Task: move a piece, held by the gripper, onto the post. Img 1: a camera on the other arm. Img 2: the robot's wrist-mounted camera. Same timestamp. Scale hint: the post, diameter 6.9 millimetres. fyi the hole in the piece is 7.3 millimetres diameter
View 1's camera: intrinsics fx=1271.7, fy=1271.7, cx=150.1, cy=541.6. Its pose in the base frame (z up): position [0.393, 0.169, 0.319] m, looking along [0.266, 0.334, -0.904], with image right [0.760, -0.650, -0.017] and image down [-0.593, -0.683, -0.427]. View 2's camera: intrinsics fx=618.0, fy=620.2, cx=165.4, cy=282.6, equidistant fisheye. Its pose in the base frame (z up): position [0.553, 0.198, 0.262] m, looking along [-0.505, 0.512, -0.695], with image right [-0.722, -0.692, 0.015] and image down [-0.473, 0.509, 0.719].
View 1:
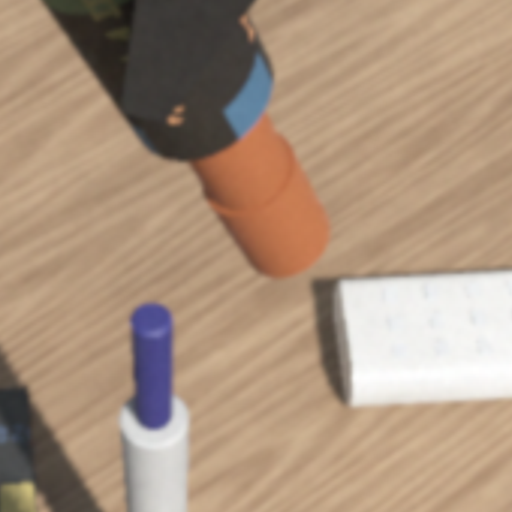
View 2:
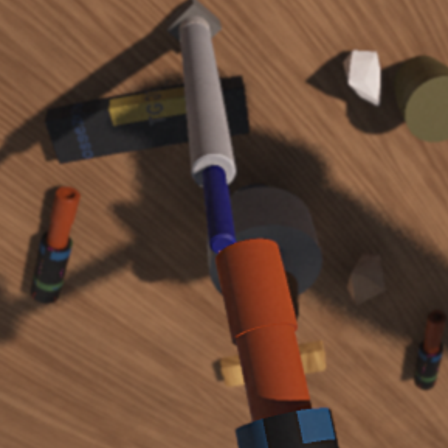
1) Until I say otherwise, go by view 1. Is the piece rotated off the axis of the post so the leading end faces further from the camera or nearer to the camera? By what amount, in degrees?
8° further
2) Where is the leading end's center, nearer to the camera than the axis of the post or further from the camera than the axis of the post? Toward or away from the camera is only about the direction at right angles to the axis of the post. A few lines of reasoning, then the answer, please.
View 1: leading end at x=287, y=238, post at x=151, y=317
View 2: leading end at x=246, y=252, post at x=222, y=246
Let g be the gap along the axis, d the offset away from view 1's camera, and s the offset to the right in view 1
s ≈ 20.0 mm
In view 1 it looks 10.6 mm out along the axis: 0.58 g + 0.81 d - 0.07 s = 10.6
In view 2 it looks 1.9 mm out along the axis: 0.68 g - 0.08 d - 0.73 s = 1.9
Solving: g = 24.0 mm, d = -2.4 mm
So: nearer
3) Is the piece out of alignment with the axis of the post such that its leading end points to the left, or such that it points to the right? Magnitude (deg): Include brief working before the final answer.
Leading end at x=287, y=238
30 mm back along its center line: x=213, y=115
If it were straight, that would be at x=306, y=80
The difference has a component of 91.3 px to the left
At about 8.21 px/mm, that's 91.3 / 8.21 = 11.1 mm
Its tail end leans asin(11.1 / 30) = 22° that way, so its leading end points to the right
So: 22° right
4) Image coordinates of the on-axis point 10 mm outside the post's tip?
x=150, y=279
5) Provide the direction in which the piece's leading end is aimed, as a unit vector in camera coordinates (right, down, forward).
[0.39, 0.29, 0.87]
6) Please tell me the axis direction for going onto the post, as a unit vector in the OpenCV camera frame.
[0.02, 0.43, 0.90]
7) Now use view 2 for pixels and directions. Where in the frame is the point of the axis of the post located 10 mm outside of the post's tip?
x=226, y=274
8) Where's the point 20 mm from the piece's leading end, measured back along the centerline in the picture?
x=267, y=347
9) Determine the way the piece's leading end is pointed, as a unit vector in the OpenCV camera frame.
[-0.16, -0.91, 0.37]
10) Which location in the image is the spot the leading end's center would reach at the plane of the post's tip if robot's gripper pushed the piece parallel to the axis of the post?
x=234, y=181
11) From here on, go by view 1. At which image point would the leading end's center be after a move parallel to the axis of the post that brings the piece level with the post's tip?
x=275, y=334
